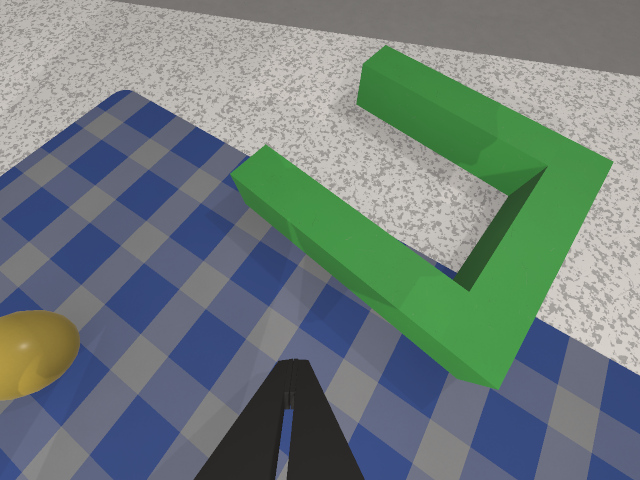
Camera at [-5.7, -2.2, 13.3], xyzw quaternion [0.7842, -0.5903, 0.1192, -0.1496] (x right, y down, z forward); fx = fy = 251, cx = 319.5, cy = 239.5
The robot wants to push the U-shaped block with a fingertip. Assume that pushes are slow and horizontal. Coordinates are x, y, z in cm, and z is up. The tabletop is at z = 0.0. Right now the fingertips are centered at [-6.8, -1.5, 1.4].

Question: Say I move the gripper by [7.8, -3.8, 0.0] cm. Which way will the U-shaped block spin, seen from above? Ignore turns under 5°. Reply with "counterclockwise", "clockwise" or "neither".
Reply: neither
